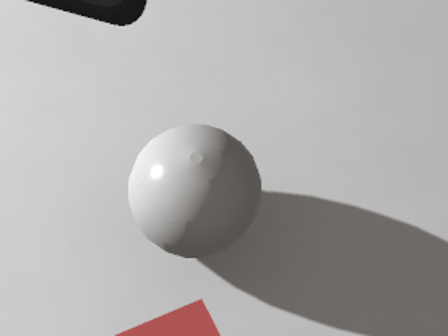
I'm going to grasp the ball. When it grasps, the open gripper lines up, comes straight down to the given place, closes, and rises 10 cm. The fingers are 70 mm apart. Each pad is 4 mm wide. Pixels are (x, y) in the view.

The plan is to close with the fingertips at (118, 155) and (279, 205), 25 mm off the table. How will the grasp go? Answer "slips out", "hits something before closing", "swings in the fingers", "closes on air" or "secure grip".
secure grip
